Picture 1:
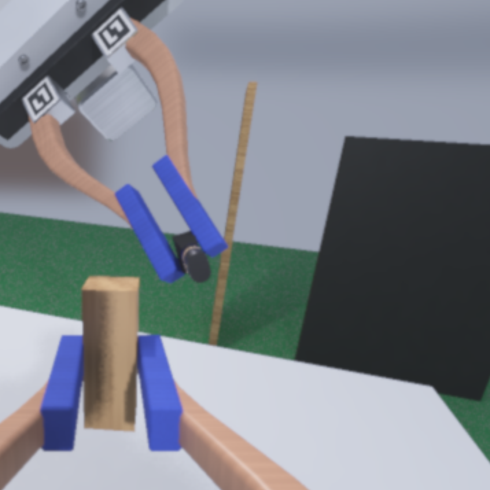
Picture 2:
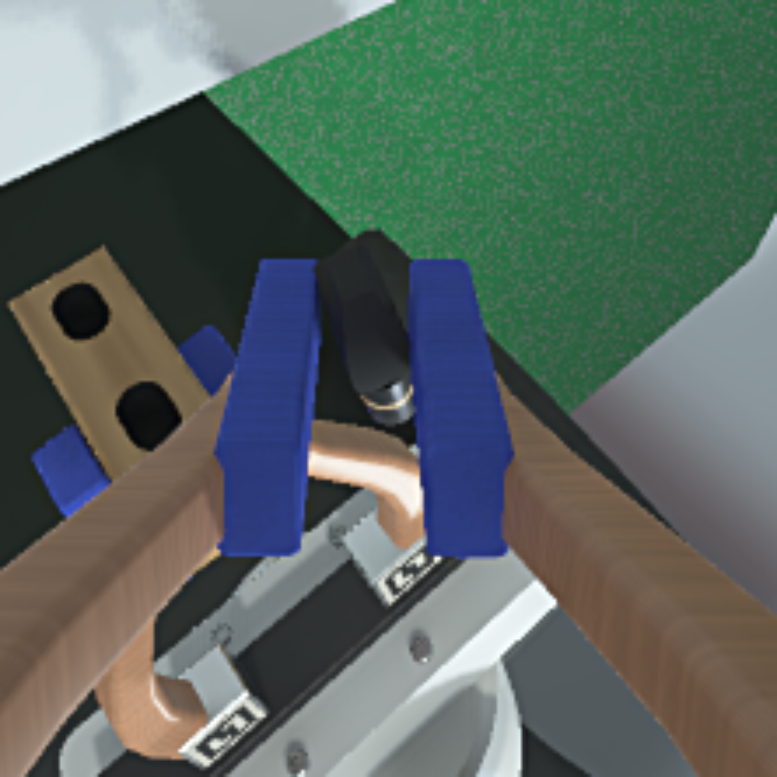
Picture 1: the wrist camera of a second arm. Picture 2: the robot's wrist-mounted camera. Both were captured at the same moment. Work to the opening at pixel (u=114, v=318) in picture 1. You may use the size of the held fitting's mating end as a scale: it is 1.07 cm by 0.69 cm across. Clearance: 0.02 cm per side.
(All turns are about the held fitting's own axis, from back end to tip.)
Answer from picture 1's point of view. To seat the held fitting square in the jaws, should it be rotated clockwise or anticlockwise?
anticlockwise
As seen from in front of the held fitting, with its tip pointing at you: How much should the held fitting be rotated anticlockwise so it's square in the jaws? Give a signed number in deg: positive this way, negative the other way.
20
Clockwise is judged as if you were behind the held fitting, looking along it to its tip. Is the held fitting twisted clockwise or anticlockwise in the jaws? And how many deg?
20° anticlockwise
